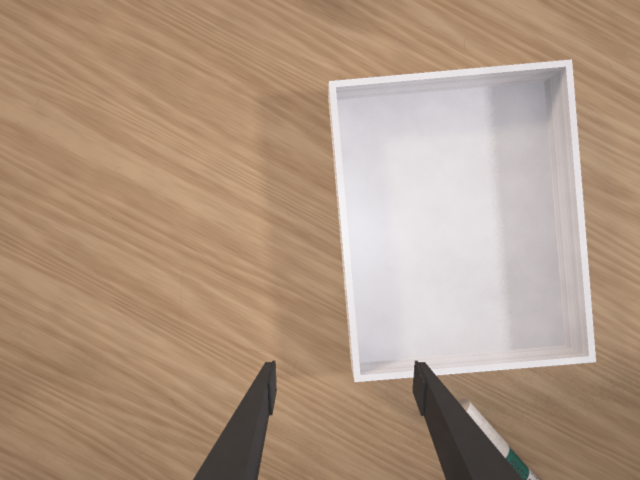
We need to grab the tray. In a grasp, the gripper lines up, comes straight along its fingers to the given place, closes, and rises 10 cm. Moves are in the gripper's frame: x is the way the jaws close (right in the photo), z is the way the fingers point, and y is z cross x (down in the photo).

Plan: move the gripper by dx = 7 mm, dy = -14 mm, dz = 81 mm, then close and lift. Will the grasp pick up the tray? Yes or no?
Yes

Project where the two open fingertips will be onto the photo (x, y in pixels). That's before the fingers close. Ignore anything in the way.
[301, 280] and [396, 280]

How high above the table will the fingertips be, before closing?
18 mm

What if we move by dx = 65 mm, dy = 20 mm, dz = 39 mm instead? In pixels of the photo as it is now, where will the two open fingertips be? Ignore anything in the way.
[399, 364] and [508, 364]

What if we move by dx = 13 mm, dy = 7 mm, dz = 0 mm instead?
[304, 389] and [439, 389]

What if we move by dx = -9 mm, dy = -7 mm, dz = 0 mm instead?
[255, 361] and [393, 361]
